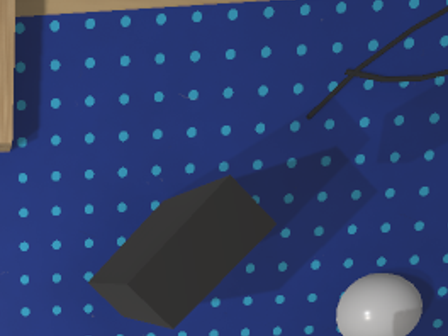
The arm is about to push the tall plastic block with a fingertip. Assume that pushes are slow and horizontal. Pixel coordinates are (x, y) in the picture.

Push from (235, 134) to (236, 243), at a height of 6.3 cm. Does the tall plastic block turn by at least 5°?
Yes.
